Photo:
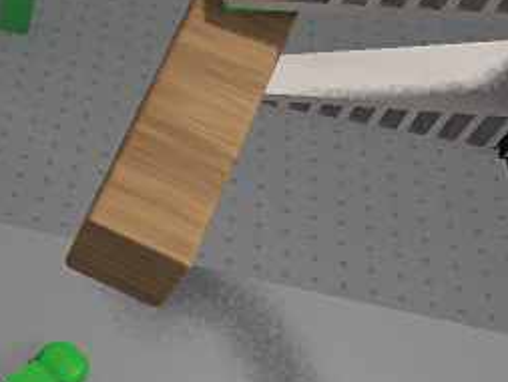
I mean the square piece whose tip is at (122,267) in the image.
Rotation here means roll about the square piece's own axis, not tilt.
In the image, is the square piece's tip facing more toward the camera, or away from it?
Toward
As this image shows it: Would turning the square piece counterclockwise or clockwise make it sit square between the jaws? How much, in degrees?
7 degrees counterclockwise
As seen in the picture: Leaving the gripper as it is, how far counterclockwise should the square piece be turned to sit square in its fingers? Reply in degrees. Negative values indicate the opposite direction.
7
